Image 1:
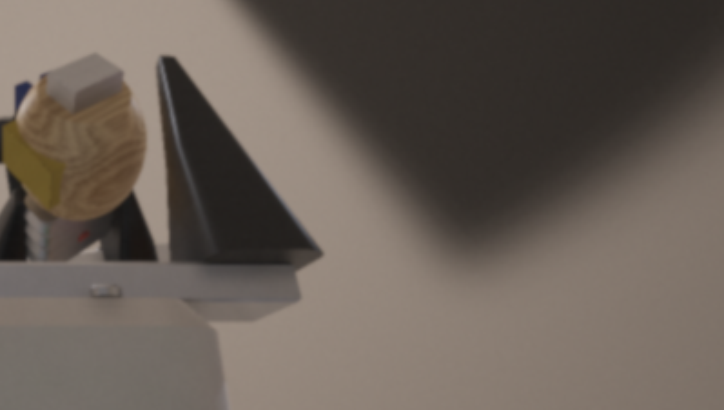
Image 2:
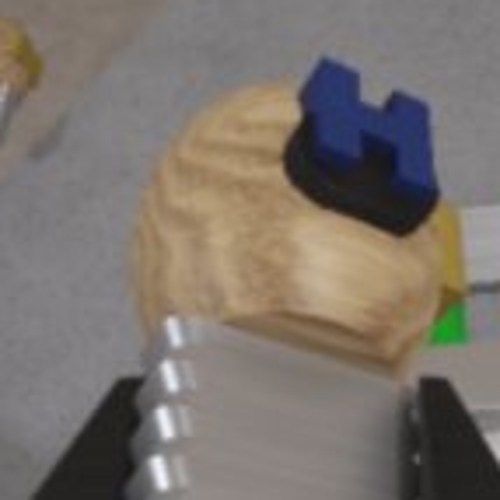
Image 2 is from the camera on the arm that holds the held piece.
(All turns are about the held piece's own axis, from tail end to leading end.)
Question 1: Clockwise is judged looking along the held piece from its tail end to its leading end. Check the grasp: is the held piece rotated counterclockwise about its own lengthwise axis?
No

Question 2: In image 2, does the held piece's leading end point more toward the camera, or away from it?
Away
